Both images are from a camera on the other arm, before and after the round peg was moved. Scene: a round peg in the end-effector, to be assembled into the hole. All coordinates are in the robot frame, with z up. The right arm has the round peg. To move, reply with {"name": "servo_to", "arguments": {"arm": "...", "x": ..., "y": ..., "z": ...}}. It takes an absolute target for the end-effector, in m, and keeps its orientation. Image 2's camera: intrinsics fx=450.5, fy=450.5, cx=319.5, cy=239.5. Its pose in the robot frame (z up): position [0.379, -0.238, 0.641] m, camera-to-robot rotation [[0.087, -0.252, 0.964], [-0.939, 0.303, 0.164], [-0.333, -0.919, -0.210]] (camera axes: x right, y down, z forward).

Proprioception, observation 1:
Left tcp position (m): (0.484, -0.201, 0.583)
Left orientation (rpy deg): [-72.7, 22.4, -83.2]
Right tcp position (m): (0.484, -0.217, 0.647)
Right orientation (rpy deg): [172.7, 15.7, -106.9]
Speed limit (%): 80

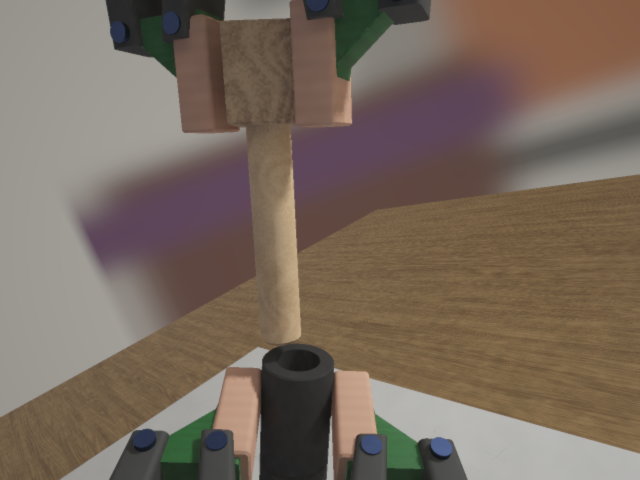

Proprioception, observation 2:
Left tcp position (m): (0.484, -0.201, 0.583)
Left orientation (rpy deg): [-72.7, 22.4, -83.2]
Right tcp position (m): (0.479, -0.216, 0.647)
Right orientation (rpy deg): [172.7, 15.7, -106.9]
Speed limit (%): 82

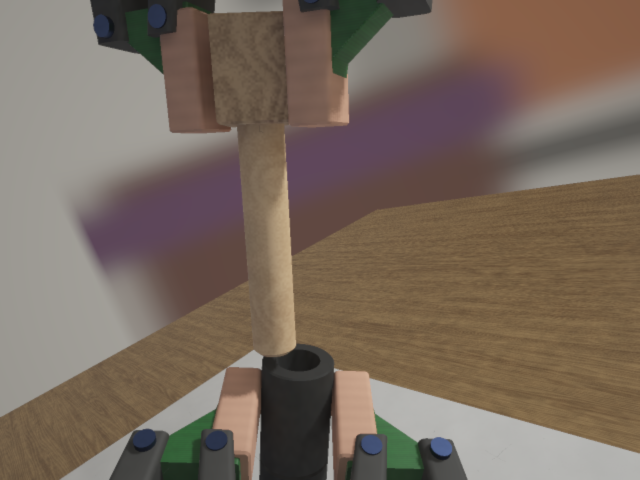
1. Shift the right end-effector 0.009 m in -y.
{"name": "servo_to", "arguments": {"arm": "right", "x": 0.479, "y": -0.225, "z": 0.647}}
